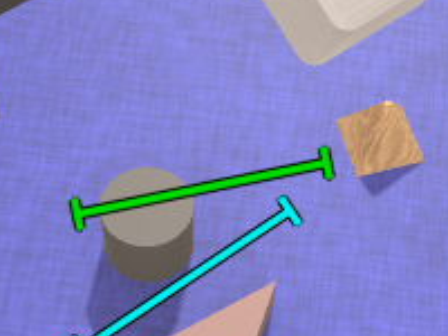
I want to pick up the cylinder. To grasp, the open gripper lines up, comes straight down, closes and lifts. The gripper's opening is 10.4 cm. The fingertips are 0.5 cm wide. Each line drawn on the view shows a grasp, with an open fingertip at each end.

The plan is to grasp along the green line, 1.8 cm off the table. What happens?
It slips out as the fingers close.
